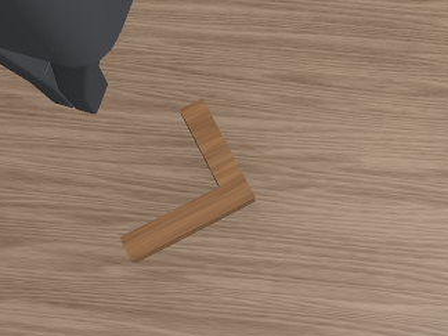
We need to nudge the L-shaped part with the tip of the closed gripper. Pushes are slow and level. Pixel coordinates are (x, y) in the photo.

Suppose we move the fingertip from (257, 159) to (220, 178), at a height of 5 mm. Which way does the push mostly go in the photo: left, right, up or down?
left

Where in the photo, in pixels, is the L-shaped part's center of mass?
(198, 188)

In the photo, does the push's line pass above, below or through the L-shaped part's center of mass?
Through it

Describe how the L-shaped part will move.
It slides along with almost no turn.
